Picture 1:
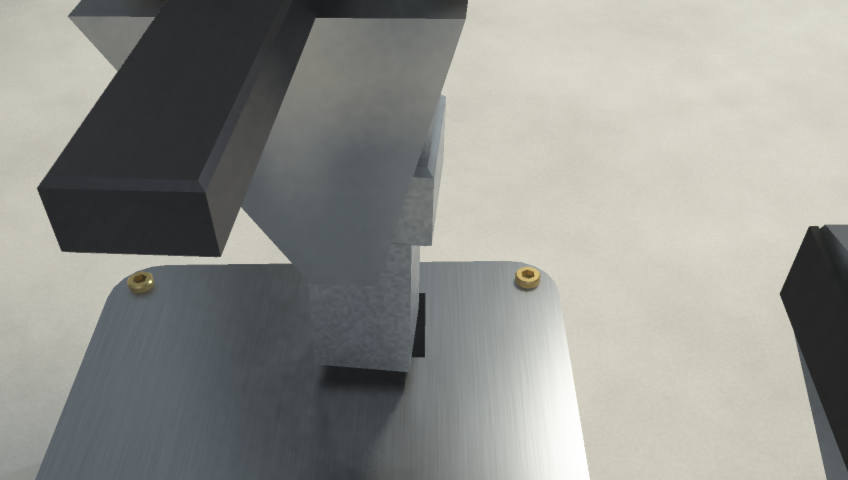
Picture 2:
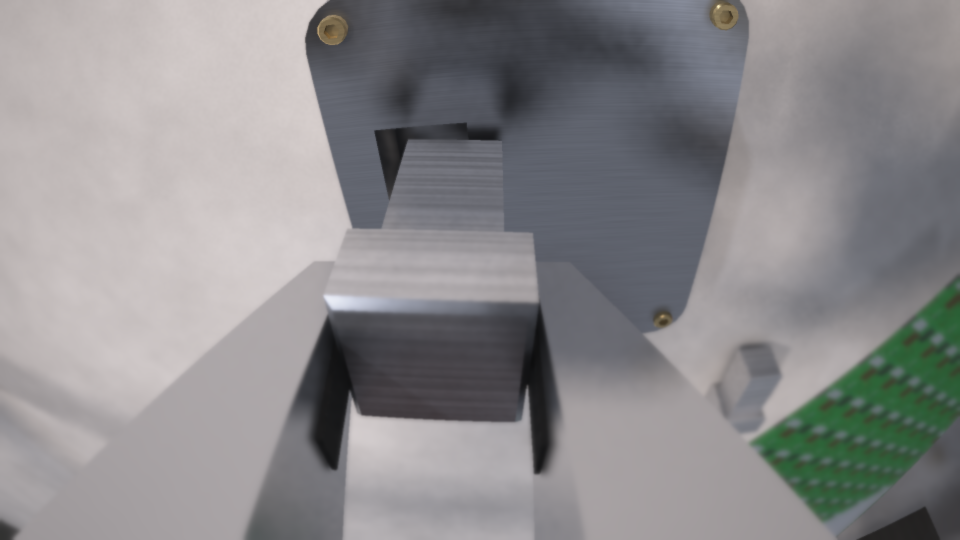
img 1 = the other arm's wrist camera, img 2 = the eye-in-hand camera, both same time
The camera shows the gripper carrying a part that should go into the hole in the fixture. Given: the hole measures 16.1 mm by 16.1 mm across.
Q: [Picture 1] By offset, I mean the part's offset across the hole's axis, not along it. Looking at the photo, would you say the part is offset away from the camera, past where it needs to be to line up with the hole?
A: No

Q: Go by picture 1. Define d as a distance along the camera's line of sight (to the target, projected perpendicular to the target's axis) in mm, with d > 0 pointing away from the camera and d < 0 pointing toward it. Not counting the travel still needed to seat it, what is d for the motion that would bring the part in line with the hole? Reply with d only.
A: 5.1

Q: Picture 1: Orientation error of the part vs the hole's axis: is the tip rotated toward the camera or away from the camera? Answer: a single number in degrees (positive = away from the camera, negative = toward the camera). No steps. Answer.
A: -1

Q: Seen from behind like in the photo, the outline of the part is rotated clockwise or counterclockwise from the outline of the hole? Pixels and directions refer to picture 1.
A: clockwise

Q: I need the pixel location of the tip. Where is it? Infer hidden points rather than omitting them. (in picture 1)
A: [368, 337]

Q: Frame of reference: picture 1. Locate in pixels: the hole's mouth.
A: [380, 324]

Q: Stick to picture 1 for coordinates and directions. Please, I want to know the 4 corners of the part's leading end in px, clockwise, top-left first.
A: [334, 305], [414, 312], [405, 371], [319, 364]

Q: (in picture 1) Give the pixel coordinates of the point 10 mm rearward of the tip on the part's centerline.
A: [367, 294]

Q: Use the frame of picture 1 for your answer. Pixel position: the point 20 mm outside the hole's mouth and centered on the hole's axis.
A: [373, 237]

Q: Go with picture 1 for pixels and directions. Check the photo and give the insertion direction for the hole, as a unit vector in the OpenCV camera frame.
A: [0.02, 0.77, 0.64]

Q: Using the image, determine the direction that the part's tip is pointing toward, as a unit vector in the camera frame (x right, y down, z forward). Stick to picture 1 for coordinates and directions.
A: [-0.02, 0.78, 0.62]

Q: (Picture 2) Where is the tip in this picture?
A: [455, 177]

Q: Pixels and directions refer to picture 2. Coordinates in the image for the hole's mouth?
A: [425, 165]

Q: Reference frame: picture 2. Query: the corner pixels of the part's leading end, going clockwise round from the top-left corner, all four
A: [412, 140], [497, 142], [495, 212], [417, 210]

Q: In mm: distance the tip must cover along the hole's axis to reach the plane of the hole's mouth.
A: 2.1 mm

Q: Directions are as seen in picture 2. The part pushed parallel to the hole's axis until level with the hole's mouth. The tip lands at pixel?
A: [456, 171]

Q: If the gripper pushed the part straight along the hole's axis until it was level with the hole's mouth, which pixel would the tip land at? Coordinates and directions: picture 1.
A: [369, 346]

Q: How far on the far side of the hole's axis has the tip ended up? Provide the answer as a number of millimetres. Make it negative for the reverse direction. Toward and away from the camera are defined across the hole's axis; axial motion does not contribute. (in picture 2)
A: +0.5

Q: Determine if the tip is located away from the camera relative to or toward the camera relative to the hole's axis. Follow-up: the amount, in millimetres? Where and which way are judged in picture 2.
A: 0.5 mm away
